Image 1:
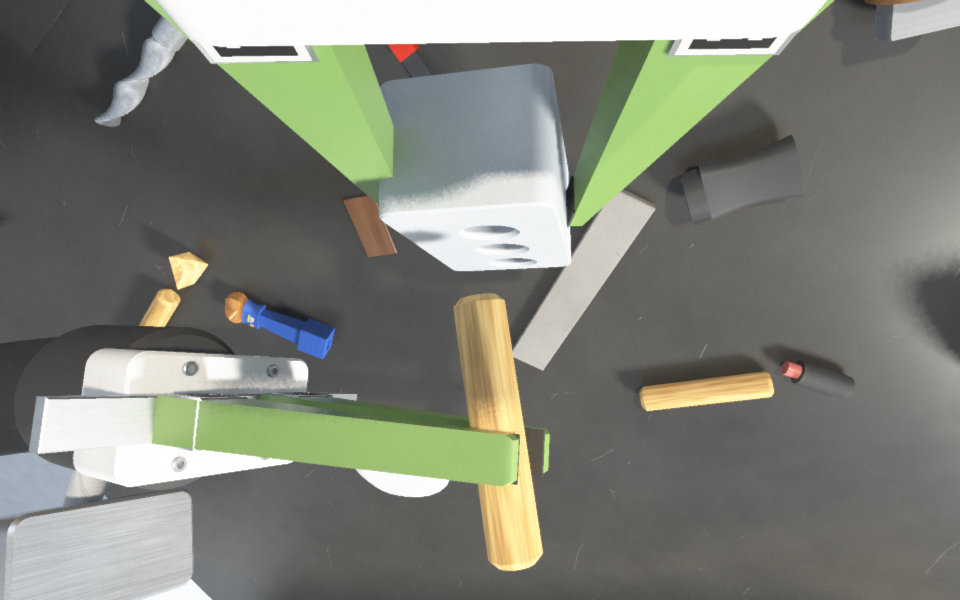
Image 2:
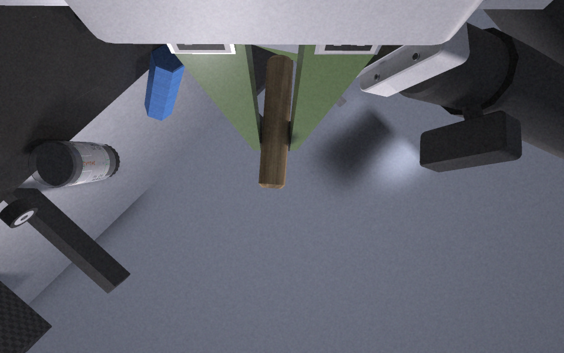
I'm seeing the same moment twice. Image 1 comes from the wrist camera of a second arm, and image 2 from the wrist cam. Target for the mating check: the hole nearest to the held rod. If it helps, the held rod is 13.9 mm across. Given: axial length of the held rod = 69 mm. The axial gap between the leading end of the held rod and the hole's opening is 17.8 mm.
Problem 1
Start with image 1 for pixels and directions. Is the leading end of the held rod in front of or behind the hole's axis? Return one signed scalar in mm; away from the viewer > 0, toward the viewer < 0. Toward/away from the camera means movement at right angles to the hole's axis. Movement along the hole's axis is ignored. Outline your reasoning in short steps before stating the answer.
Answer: Image 1: tip at (477, 297), hole at (489, 233)
Image 2: tip at (280, 58), hole at (277, 30)
Let g be the gap along the axis, d the offset away from image 1's camera, and s the offset to the right in image 1
s ≈ -3.2 mm
In image 1 it looks 17.1 mm out along the axis: 0.97 g + 0.24 d = 17.1
In image 2 it looks 2.1 mm across the axis (right is positive): -0.87 d - 0.49 s = 2.1
Solving: g = 17.8 mm, d = -0.6 mm
Answer: -0.6
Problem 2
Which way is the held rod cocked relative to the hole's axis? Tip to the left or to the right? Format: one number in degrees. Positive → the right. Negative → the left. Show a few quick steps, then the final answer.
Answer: Tip at (477, 297)
50 mm back along its center line: (505, 487)
If it were straight, that would be at (479, 489)
The difference has a component of 25.6 px to the right
At about 3.89 px/mm, that's 25.6 / 3.89 = 6.6 mm
Its rear end leans asin(6.6 / 50) = 8° that way, so its tip points to the left
Answer: -8
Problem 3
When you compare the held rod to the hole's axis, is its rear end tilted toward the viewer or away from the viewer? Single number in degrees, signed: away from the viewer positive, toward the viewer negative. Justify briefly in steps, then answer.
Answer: Tip at (477, 297)
50 mm back along its center line: (505, 487)
If it were straight, that would be at (479, 489)
The difference has a component of 0.8 px toward the viewer
At about 0.79 px/mm, that's 0.8 / 0.79 = 1.0 mm
Its rear end leans asin(1.0 / 50) = 1° that way, so its tip points away from the viewer
Answer: -1
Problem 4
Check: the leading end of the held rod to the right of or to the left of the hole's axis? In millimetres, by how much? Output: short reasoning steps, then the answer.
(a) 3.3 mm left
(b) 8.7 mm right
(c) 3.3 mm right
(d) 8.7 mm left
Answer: Tip at (477, 297), hole at (489, 233)
Gap along the axis ≈ 17.8 mm
Pushed straight in, it lands at (477, 232)
Its miss has a component of 11.9 px to the left
Scale that way ≈ 3.66 px/mm
Offset = 11.9 / 3.66 = 3.3 mm
Answer: a
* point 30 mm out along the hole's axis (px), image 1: (490, 342)
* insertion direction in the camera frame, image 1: [-0.01, -0.99, 0.13]
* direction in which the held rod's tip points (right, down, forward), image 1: [-0.14, -0.98, 0.14]
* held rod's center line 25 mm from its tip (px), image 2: (277, 105)
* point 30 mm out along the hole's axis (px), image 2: (276, 82)
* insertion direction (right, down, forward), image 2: [0.02, -0.99, 0.16]
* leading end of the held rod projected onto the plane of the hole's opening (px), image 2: (281, 27)
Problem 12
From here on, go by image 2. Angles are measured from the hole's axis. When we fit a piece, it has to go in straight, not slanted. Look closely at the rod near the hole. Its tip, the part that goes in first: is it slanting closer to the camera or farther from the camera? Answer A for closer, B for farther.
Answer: A
